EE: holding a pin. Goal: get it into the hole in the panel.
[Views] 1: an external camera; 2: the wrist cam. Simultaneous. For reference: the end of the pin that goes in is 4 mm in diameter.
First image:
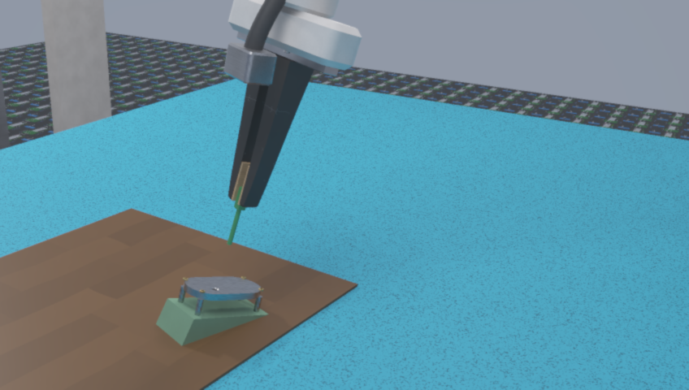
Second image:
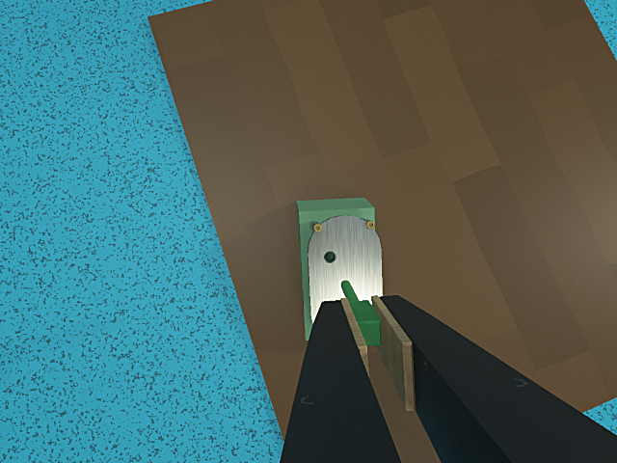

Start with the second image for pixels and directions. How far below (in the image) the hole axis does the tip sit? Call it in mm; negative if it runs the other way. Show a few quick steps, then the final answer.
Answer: Tip at (345, 284), hole at (330, 257)
Gap along the axis ≈ 38.8 mm
Pushed straight in, it lands at (330, 266)
Its miss has a component of 9.0 px toward the bottom of the picture
Scale that way ≈ 1.92 px/mm
Offset = 9.0 / 1.92 = 4.7 mm
Answer: 4.7

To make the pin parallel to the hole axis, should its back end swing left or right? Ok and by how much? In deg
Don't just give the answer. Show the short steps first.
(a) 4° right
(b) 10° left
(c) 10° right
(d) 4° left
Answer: Tip at (345, 284)
30 mm back along its center line: (356, 309)
If it were straight, that would be at (363, 308)
The difference has a component of 6.8 px left
At about 3.13 px/mm, that's 6.8 / 3.13 = 2.2 mm
Its back end leans asin(2.2 / 30) = 4° that way, so its tip points right
Answer: a
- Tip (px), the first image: (229, 244)
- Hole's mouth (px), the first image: (214, 289)
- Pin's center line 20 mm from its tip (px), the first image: (235, 221)
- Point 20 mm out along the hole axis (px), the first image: (219, 266)
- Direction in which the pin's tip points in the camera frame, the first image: [-0.29, 0.93, 0.22]
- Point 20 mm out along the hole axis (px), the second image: (336, 264)
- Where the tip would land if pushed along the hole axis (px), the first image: (219, 288)
